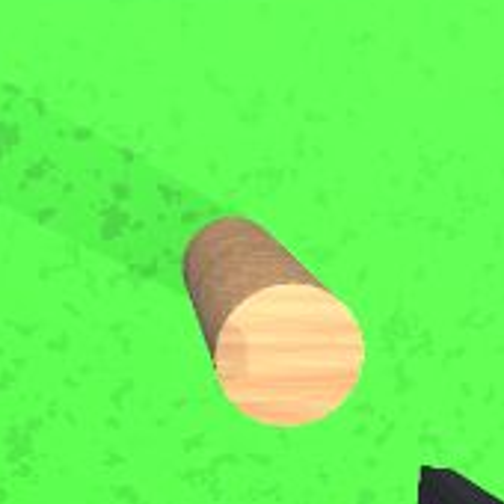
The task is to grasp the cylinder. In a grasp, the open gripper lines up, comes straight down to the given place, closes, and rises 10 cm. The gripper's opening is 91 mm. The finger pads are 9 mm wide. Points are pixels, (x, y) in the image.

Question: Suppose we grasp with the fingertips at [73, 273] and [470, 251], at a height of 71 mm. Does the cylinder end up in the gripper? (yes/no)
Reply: no
